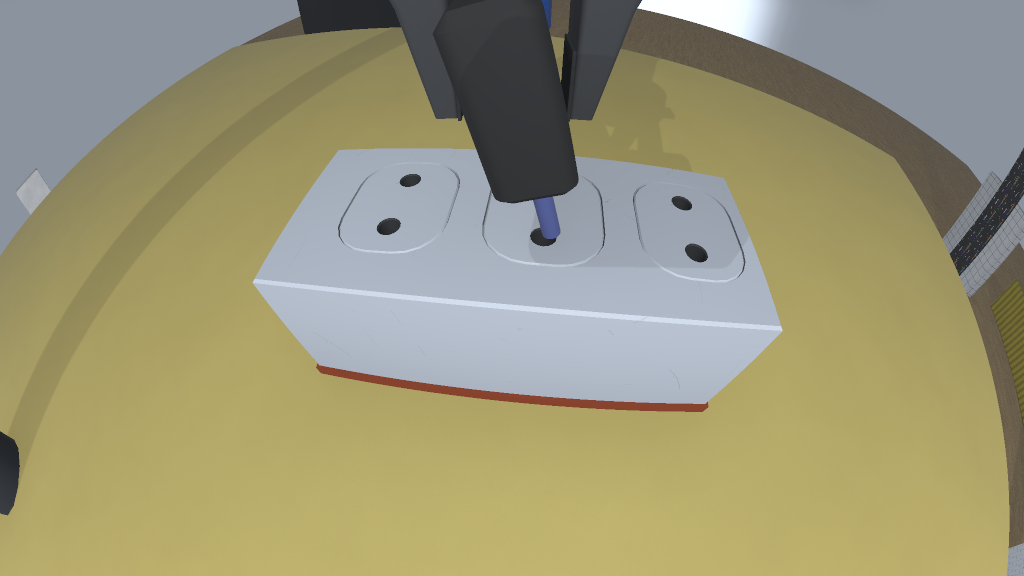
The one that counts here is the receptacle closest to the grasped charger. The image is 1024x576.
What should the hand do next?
Swing the grasped charger's tail end 14 degrees to the right, pivoting on its leading end. Turn it 6 degrees clockwise, as seen from its tail end. Shift the grasped charger 1 mm to the left. Then slide it straight in.

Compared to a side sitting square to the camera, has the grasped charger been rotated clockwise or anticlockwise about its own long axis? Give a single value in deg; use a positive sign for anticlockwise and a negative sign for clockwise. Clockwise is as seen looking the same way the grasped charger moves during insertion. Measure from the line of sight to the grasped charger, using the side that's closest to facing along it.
-5

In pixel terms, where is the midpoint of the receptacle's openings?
(545, 210)

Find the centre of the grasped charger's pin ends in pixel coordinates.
(549, 207)

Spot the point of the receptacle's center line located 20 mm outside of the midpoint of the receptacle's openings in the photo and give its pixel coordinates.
(551, 142)

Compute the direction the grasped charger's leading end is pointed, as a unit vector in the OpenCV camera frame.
[0.25, 0.59, 0.77]

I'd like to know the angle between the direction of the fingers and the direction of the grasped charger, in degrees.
14 degrees

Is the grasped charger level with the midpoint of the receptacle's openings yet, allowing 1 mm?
Yes

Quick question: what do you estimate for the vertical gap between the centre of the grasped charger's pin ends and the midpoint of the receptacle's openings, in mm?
1 mm

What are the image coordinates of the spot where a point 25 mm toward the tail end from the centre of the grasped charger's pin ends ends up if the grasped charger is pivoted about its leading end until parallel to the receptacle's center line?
(557, 119)

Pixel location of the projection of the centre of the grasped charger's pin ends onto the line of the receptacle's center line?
(545, 208)

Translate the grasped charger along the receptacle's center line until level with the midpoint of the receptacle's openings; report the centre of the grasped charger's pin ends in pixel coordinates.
(549, 209)

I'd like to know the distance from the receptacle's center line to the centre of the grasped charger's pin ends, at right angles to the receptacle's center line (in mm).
1 mm
